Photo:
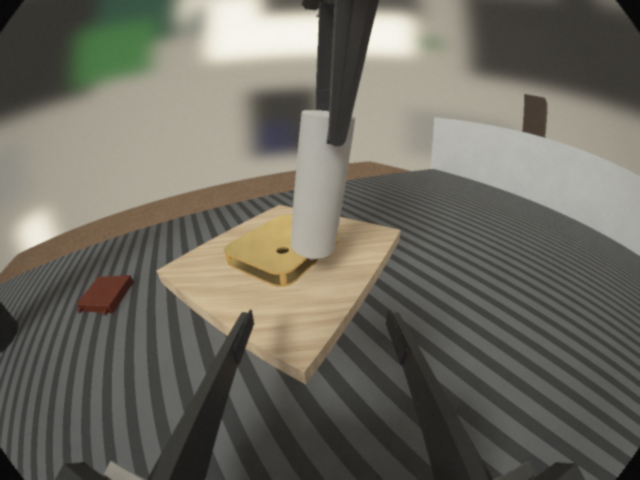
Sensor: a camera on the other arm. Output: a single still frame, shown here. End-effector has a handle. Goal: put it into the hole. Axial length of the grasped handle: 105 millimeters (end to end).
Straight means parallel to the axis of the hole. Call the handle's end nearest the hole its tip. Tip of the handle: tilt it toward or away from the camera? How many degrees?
Toward, 10°
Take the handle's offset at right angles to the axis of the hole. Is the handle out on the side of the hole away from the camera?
No
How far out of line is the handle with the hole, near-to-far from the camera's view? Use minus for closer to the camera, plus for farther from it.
-16.8 mm
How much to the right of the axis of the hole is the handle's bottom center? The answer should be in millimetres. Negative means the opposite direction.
23.1
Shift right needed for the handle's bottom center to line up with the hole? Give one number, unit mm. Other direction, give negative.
-23.1
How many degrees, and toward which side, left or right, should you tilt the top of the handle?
6 degrees, left
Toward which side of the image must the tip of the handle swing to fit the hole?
Right
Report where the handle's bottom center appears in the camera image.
(311, 255)
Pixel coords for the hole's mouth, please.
(282, 250)
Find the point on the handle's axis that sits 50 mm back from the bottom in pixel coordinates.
(318, 198)
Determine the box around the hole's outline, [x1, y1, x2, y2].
[275, 247, 289, 253]
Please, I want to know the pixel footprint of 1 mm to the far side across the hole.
0.6
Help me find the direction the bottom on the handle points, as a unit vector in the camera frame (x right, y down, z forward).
[-0.11, 0.79, 0.60]
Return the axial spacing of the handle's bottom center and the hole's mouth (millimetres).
3.2 mm
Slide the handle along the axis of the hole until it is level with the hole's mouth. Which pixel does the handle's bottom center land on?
(311, 258)
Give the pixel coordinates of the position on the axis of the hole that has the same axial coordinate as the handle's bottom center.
(282, 247)
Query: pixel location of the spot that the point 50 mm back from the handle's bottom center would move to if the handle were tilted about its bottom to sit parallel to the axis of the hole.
(308, 193)
